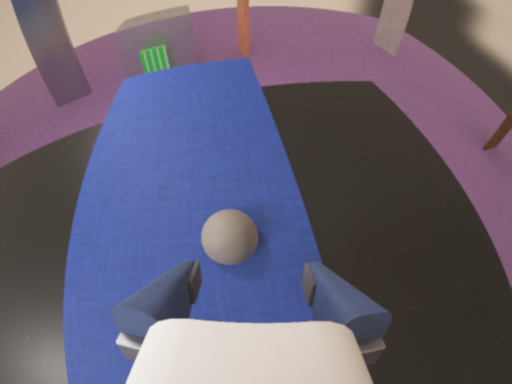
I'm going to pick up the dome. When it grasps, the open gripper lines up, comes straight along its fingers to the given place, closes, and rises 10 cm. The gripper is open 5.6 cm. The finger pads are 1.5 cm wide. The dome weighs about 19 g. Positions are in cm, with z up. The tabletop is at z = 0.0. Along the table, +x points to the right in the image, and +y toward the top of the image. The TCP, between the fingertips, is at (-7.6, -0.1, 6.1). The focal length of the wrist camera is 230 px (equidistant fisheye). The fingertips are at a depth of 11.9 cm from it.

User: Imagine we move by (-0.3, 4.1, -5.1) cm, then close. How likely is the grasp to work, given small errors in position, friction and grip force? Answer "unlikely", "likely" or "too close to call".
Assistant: unlikely
